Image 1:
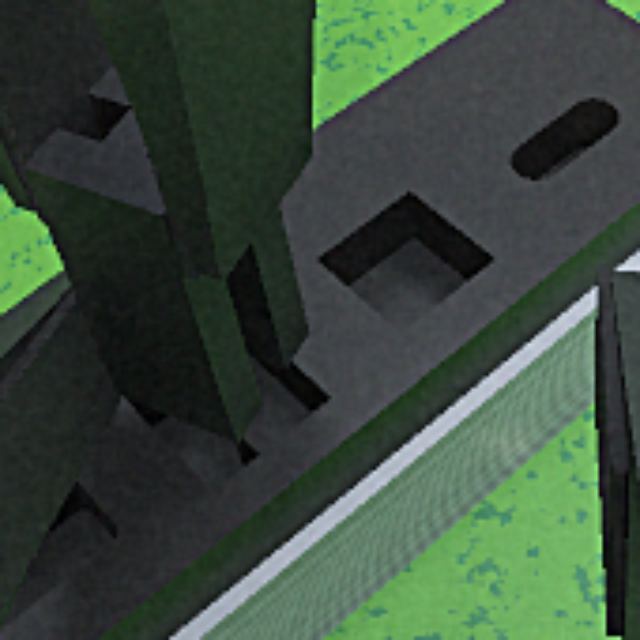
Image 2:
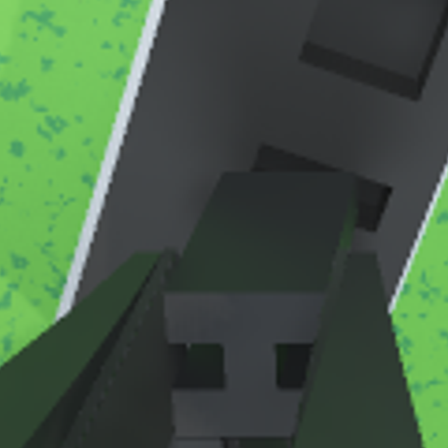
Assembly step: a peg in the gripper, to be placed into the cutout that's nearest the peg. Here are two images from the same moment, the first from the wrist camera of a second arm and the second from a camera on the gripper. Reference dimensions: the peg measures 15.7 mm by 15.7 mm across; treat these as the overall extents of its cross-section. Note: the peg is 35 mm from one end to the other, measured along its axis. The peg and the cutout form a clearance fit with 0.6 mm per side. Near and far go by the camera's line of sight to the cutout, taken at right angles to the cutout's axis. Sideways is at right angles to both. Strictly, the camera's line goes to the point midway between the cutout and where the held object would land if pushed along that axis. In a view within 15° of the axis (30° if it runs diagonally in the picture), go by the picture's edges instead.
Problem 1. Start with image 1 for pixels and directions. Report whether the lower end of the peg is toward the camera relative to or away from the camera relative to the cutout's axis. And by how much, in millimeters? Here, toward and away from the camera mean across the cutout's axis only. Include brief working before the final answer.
Image 1: leading end at (213, 363), cutout at (225, 397)
Image 2: leading end at (292, 233), cutout at (305, 225)
Let g be the gap along the axis, d the offset away from image 1's camera, and s the offset to the right in image 1
s ≈ -0.1 mm
In image 1 it looks 3.9 mm out along the axis: 0.56 g + 0.83 d = 3.9
In image 2 it looks 1.1 mm out along the axis: 0.4 g - 0.51 d - 0.76 s = 1.1
Solving: g = 4.6 mm, d = 1.6 mm
Answer: Away, 1.6 mm

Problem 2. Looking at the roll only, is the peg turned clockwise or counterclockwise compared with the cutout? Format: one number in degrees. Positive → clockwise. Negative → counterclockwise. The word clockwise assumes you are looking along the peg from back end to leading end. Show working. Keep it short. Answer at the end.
Across its leading end, its midline runs from (176, 418) to (249, 311)
Matched to the cutout, that would run from (157, 405) to (268, 322)
So it's rolled about 21° counterclockwise
Answer: -21

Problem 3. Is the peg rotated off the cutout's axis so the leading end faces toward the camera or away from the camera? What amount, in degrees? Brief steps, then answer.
If it were straight, the peg would be seen about 36° from end-on
It's seen about 39° from end-on
Its back end leans 39 - 36 = 3° away from the camera, so its leading end points toward the camera
Answer: Toward, 3 degrees

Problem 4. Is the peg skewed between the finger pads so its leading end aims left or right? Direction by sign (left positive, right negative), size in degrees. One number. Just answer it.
0
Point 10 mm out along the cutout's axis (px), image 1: (209, 345)
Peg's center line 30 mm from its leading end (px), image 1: (150, 170)
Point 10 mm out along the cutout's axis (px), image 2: (300, 259)
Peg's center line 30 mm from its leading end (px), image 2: (257, 343)
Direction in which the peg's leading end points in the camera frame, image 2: [0.00, -0.36, 0.93]
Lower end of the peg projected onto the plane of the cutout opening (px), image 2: (295, 218)
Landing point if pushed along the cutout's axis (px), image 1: (220, 386)
